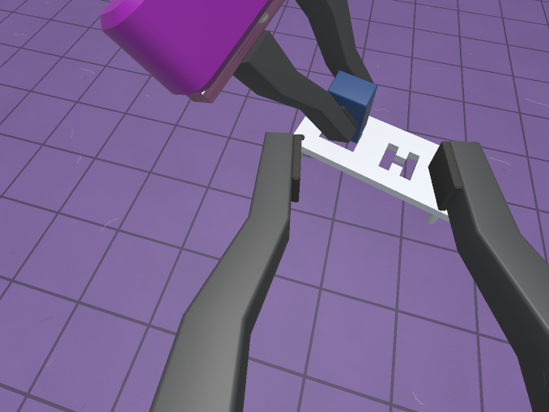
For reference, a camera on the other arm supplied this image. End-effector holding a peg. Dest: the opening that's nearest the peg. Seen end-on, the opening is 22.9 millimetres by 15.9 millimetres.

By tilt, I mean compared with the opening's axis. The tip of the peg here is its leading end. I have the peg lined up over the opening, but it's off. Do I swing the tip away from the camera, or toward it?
Toward the camera.
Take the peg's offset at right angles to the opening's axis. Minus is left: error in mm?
1 mm
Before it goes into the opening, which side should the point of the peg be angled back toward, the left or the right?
It should be angled back toward the left.
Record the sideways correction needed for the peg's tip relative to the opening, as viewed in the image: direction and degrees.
Left, 2°
